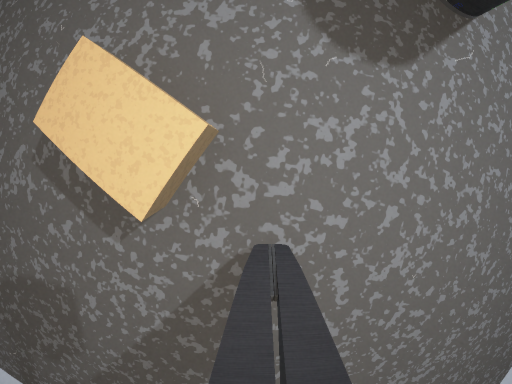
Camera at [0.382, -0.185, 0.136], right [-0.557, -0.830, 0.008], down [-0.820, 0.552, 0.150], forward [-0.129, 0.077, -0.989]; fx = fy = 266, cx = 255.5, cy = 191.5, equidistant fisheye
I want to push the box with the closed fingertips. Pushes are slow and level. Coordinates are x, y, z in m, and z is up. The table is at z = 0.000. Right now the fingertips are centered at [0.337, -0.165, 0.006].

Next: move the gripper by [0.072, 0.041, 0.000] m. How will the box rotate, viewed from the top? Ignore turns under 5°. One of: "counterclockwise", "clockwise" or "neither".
clockwise
